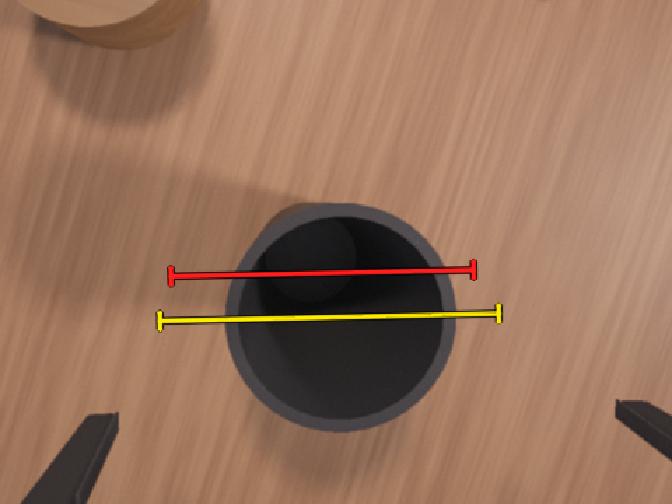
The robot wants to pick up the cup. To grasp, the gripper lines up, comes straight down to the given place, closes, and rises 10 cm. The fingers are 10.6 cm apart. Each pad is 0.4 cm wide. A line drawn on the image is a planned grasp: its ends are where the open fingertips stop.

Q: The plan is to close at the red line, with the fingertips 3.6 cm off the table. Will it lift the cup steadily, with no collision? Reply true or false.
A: true
